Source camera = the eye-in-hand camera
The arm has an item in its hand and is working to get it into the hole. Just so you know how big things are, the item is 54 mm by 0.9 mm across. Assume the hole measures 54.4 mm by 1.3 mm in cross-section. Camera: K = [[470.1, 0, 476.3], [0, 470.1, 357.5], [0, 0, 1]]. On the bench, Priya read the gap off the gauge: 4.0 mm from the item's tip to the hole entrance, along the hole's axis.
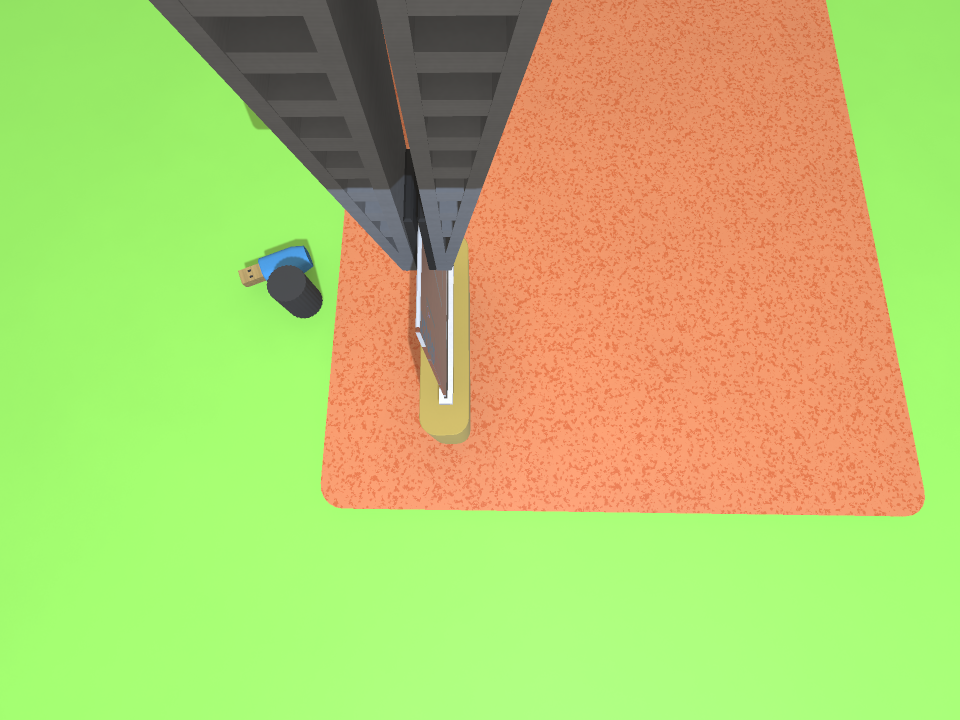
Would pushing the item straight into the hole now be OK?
Yes. It's lined up and straight, so slide it straight in.
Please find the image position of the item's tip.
[445, 327]
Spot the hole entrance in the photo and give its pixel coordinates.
[446, 330]
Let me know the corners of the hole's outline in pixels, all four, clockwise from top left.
[445, 268], [448, 268], [447, 395], [444, 396]
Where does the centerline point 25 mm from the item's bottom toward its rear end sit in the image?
[440, 305]
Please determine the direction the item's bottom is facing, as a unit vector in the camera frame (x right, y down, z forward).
[0.00, 0.23, 0.97]
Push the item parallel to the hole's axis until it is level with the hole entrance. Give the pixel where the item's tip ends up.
[446, 330]
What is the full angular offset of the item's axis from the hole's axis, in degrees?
0 degrees
